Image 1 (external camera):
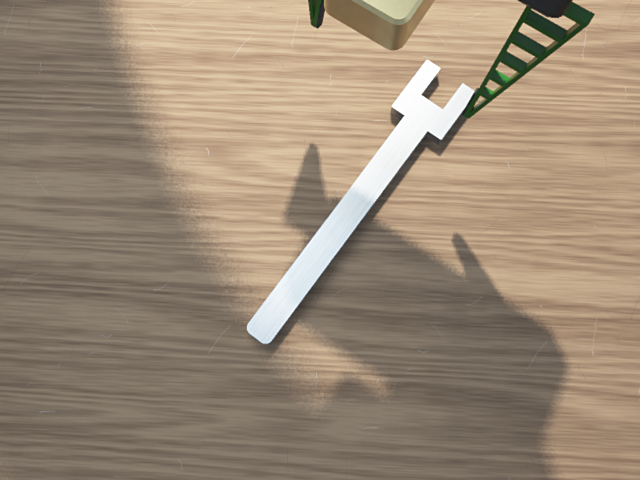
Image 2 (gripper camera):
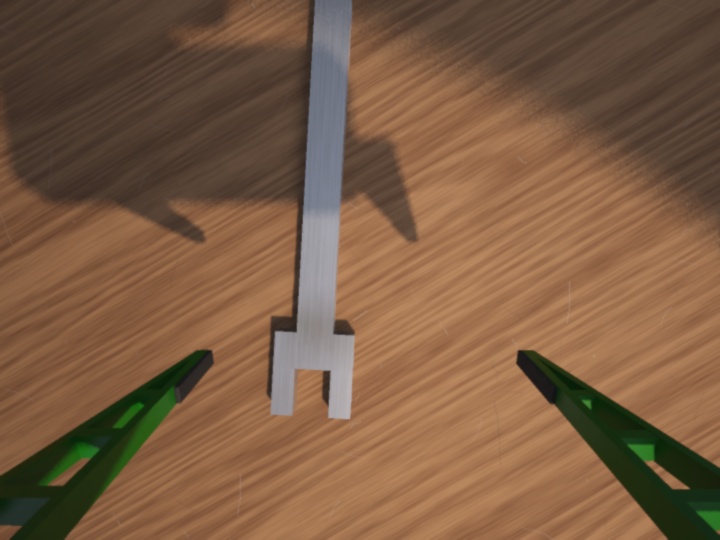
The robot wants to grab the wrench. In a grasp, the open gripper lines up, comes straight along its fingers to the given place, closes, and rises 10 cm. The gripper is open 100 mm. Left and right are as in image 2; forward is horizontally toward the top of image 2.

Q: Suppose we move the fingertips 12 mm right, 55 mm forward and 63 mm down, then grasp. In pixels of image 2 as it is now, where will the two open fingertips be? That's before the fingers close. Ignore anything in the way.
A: (291, 220) and (482, 219)

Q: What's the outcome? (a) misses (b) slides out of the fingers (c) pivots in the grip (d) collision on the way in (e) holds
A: e
